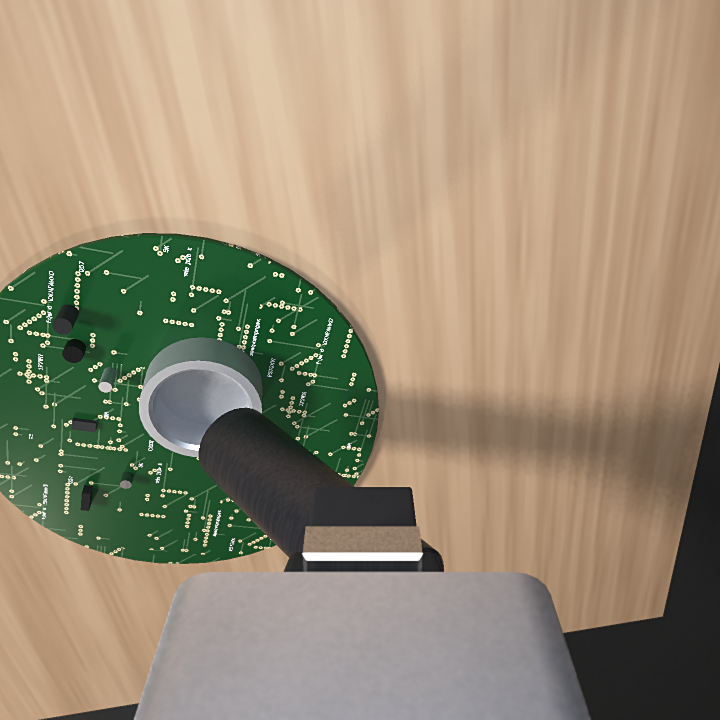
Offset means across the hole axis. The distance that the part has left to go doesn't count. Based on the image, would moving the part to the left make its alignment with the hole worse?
No
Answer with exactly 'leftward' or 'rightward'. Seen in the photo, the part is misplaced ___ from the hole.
rightward
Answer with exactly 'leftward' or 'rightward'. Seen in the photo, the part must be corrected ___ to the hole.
leftward
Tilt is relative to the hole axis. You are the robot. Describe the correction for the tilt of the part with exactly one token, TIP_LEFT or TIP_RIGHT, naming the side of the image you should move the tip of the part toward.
TIP_RIGHT
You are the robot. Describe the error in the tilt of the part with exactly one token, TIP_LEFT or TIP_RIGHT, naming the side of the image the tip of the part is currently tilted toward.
TIP_LEFT
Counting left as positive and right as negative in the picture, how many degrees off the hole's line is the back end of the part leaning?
-30°
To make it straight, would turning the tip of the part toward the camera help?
Yes
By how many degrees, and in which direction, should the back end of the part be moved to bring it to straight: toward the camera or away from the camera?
12°, away from the camera
